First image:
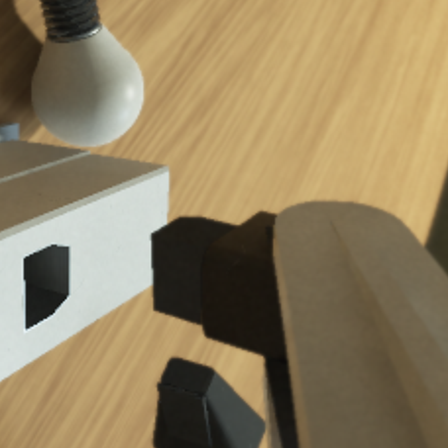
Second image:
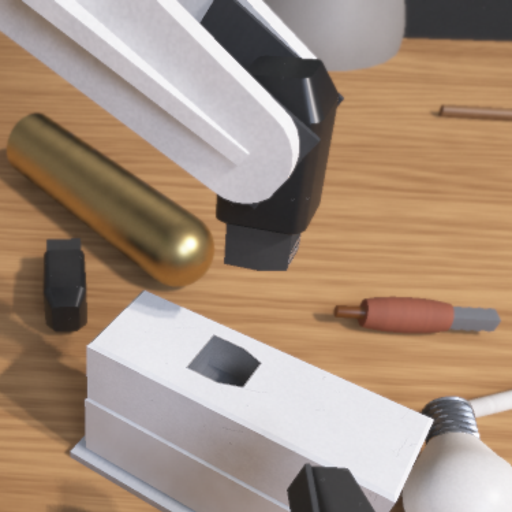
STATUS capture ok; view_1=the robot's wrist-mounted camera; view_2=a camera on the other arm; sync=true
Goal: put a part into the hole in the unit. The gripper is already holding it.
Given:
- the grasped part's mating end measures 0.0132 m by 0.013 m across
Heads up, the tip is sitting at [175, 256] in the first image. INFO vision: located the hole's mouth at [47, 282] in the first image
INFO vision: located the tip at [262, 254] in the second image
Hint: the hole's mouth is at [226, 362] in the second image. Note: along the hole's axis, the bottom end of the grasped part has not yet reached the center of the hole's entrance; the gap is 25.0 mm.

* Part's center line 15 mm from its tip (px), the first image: [260, 279]
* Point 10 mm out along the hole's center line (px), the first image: [95, 294]
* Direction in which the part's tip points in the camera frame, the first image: [-0.82, -0.23, 0.53]
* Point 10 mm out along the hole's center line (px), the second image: [233, 332]
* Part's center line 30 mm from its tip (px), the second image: [278, 113]
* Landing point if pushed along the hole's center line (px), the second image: [241, 337]
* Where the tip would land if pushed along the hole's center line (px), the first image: [44, 228]
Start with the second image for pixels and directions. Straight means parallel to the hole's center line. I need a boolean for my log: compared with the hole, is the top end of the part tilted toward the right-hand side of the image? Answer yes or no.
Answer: no
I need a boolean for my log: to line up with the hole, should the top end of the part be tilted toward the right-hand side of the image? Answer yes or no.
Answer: yes
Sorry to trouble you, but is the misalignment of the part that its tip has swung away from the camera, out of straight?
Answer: No
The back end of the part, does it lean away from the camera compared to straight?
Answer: Yes
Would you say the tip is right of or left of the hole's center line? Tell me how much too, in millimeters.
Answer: Right, 2 mm
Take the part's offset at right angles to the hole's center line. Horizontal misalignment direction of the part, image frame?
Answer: right
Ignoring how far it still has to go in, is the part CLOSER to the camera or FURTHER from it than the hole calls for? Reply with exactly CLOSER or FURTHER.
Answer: FURTHER
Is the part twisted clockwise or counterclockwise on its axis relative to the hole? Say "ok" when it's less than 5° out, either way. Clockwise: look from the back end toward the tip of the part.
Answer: Counterclockwise
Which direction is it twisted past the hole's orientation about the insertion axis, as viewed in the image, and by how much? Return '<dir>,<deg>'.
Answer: counterclockwise,7
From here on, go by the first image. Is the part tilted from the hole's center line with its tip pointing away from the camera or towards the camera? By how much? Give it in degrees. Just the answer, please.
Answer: Away, 6°
